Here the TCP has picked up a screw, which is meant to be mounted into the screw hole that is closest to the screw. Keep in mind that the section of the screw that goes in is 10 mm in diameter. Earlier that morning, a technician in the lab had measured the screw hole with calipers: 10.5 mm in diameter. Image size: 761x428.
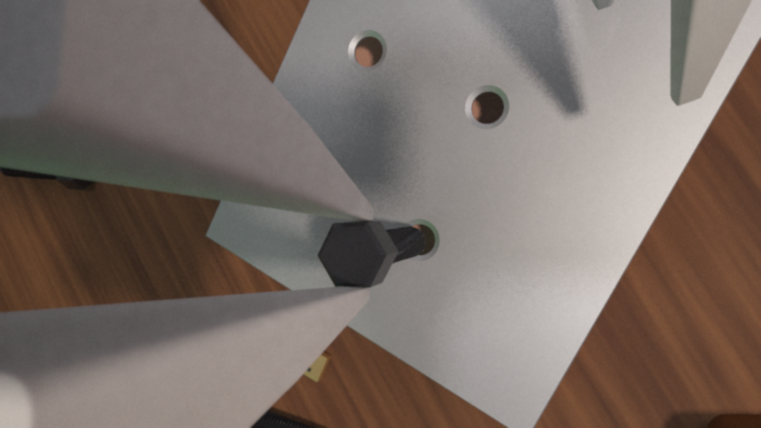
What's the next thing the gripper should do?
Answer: It's lined up and straight, so push it straight in.
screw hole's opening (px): (419, 240)
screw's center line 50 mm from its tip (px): (352, 254)
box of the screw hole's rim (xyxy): [404, 224, 434, 255]
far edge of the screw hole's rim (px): (404, 243)
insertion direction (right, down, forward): [0.33, -0.02, 0.94]
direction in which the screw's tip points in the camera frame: [0.33, -0.02, 0.94]
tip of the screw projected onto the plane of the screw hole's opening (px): (418, 240)
